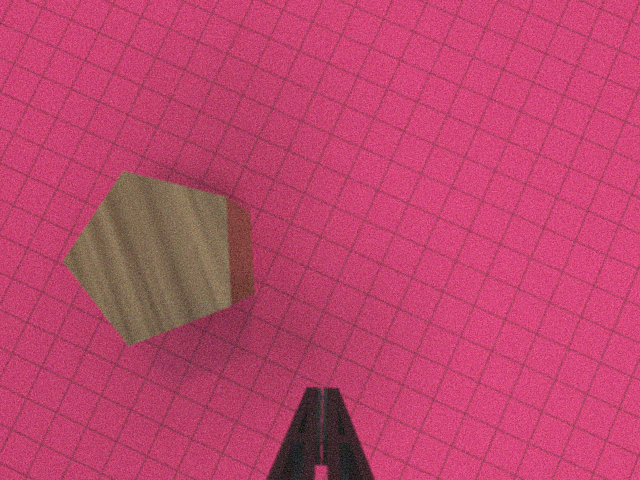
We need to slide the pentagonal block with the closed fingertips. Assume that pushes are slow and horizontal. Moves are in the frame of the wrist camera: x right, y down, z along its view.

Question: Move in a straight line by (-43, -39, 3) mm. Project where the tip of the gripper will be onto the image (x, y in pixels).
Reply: (194, 282)

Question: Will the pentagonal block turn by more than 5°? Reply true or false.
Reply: false

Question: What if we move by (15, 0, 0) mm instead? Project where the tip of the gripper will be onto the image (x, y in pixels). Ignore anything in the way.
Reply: (367, 399)
